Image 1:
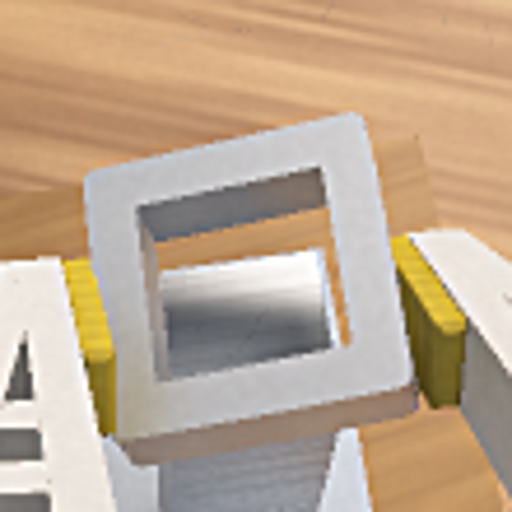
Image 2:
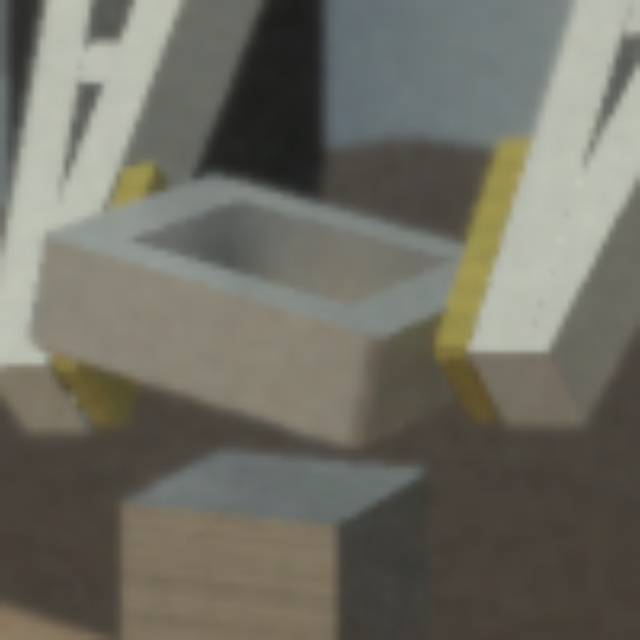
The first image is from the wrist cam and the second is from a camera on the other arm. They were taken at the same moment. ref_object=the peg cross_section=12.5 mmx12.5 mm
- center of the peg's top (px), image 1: (245, 341)
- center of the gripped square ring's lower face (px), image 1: (256, 308)
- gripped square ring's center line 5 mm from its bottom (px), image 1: (243, 280)
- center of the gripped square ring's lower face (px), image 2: (271, 359)
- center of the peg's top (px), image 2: (276, 486)
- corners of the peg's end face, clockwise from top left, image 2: (120, 502), (221, 450), (430, 469), (336, 525)
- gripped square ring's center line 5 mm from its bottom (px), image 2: (288, 270)
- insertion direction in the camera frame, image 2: [0.06, 0.95, 0.29]
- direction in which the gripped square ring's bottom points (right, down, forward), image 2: [-0.11, 0.91, 0.40]
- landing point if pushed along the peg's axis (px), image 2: (271, 483)
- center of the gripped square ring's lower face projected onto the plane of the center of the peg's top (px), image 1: (253, 347)
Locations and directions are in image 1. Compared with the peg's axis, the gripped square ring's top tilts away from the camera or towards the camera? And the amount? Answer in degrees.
towards, 3 degrees
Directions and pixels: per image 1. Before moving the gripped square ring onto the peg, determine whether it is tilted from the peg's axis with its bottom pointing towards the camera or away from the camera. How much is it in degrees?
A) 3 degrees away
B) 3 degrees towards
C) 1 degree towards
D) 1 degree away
A
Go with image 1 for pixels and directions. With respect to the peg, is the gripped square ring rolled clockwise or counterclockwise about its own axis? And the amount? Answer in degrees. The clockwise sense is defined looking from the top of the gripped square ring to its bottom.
clockwise, 2 degrees
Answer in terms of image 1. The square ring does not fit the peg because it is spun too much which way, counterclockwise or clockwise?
clockwise
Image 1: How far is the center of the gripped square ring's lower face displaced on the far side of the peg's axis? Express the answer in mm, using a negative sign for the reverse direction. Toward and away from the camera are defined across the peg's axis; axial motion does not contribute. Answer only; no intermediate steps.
-0.4
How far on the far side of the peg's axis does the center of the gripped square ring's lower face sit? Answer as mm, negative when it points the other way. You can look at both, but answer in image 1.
-0.4
